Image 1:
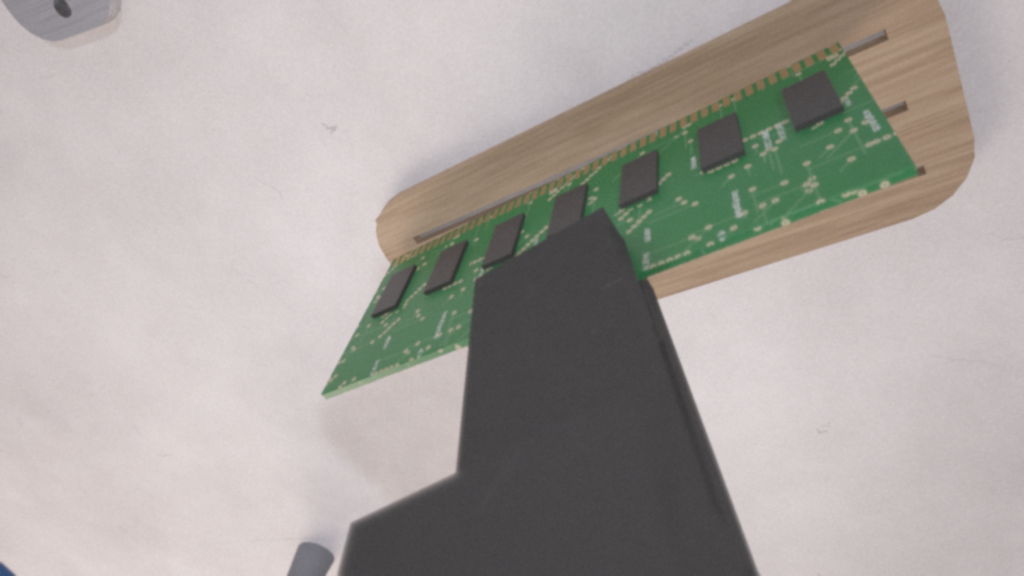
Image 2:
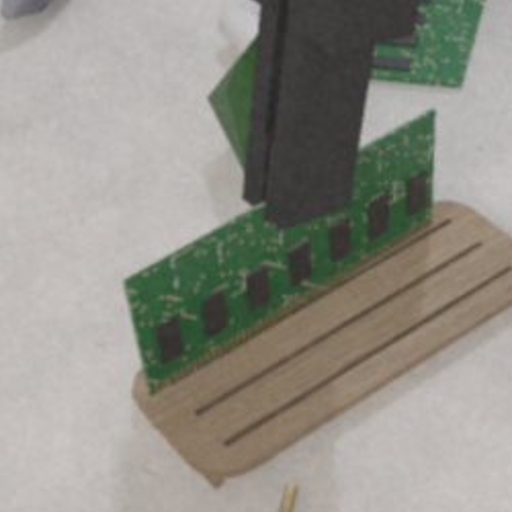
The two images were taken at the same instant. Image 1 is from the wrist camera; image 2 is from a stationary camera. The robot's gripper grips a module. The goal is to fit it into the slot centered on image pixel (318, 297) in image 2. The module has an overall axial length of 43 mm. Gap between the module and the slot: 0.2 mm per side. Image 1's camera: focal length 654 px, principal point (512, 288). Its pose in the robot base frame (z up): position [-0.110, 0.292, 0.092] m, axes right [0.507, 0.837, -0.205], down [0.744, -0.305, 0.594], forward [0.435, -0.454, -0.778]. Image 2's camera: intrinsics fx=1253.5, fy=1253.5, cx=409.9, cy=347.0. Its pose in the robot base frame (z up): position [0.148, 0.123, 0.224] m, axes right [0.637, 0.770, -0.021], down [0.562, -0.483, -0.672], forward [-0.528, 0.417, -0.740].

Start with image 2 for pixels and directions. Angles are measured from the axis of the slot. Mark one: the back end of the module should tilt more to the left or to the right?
left
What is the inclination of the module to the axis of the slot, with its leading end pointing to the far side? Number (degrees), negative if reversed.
1
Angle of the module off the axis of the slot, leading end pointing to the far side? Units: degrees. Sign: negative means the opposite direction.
1
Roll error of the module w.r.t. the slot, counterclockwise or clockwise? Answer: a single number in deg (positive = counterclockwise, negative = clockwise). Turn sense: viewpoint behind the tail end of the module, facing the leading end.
2
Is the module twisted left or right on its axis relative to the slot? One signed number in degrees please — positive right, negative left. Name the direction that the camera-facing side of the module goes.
2
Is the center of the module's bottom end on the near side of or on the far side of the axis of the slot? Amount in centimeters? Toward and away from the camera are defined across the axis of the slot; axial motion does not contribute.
0.35 cm to the near side
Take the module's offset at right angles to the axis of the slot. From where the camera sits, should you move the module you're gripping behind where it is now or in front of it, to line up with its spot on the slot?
Behind
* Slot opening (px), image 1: (609, 155)
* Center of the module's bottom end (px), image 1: (578, 172)
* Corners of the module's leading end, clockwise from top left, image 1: (401, 255), (821, 49), (824, 57), (405, 260)
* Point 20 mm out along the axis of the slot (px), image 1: (599, 206)
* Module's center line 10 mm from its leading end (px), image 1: (573, 198)
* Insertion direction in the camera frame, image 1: [0.21, -0.59, 0.78]
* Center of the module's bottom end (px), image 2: (298, 304)
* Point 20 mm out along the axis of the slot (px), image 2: (312, 245)
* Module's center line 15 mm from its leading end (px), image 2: (295, 266)
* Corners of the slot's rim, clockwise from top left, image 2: (173, 378), (443, 221), (448, 224), (177, 382)
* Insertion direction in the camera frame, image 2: [0.02, 0.67, 0.74]
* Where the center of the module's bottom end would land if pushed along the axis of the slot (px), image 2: (299, 308)
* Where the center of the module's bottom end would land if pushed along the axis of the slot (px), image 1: (579, 168)
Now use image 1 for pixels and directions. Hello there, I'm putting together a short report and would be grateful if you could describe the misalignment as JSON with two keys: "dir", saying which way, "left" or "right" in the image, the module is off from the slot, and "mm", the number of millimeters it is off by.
{"dir": "left", "mm": 5.1}
